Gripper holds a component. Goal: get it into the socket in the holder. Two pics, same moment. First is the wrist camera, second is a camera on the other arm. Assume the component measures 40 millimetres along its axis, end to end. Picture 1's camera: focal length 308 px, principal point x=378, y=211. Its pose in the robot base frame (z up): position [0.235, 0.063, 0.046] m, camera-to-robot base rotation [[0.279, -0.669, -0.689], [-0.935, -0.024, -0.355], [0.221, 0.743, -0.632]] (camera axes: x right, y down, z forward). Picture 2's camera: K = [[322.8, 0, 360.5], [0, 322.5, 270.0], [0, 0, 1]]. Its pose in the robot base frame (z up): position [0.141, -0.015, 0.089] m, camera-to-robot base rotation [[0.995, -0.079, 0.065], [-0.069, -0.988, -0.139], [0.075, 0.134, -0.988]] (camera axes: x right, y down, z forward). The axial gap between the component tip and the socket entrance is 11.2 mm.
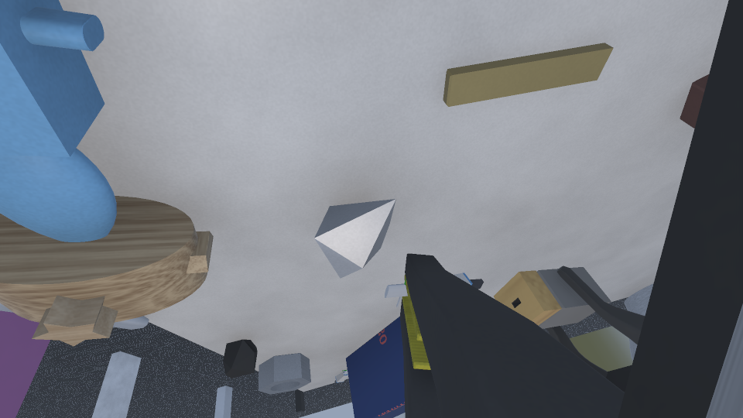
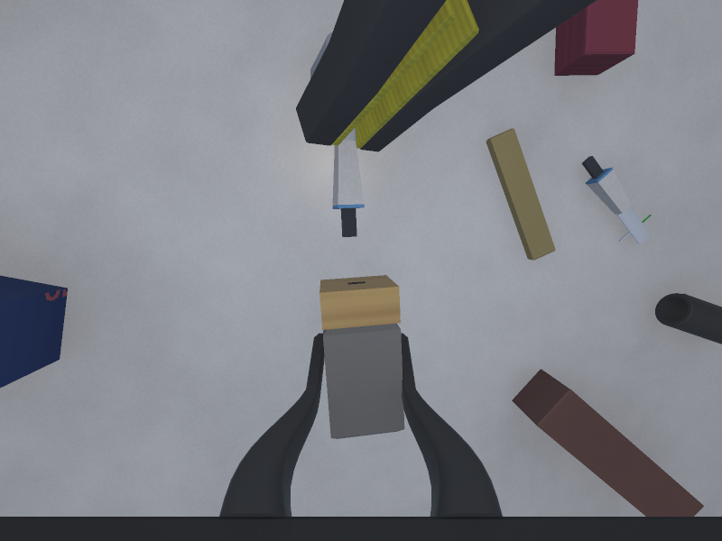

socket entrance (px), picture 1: x=516, y=302
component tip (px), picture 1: x=481, y=283
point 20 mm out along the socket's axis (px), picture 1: x=474, y=308
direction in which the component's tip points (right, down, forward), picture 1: [0.92, 0.03, 0.38]
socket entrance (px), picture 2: x=356, y=282
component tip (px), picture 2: x=349, y=236
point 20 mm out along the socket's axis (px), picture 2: x=351, y=202
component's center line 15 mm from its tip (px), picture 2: x=346, y=181
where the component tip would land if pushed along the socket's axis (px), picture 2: x=352, y=276
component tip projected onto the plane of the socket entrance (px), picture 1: x=503, y=281
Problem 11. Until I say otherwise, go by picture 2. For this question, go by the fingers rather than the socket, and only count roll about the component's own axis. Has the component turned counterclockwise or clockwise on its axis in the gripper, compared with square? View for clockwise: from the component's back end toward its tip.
clockwise
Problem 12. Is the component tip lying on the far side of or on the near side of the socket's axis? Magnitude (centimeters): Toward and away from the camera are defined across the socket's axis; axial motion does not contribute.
far side, 0.9 cm
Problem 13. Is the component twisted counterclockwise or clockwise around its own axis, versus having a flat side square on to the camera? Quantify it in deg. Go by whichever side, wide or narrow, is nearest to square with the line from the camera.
Hard to tell from this view: probably between 9 deg clockwise and 26 deg counterclockwise. I'd look again from closer, or from another side.
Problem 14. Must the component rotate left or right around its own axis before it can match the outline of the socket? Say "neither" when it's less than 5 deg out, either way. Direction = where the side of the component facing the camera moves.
left
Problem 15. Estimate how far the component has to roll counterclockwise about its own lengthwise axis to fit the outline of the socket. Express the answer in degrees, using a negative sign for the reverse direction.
-14
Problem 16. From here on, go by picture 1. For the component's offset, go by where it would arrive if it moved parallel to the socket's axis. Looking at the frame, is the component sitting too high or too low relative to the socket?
Too high
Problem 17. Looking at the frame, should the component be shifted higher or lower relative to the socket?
Lower
